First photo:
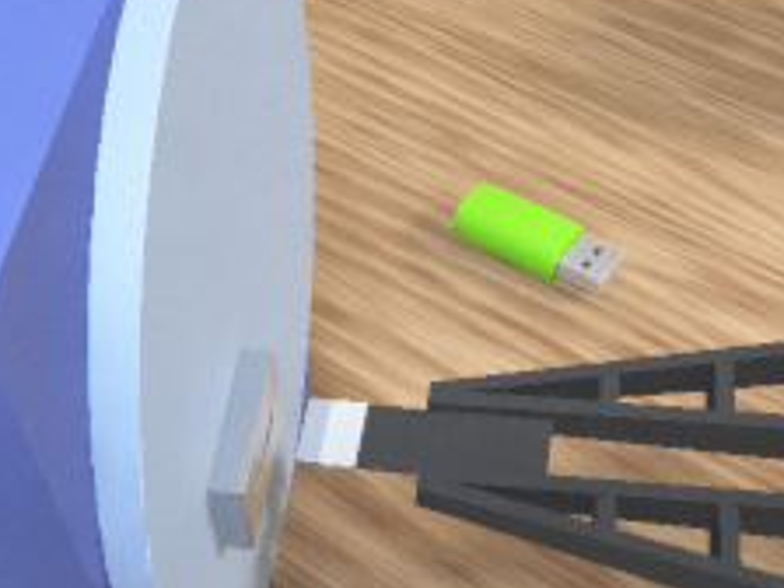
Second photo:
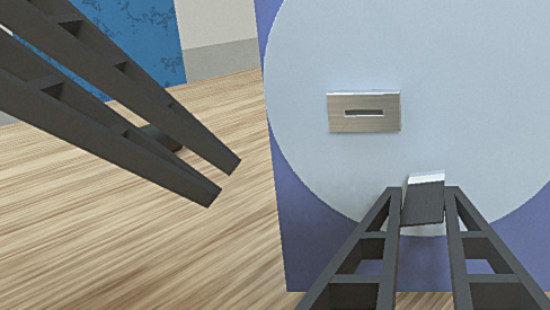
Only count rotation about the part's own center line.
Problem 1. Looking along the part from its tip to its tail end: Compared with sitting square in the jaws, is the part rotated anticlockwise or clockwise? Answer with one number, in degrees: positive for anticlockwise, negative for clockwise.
-7
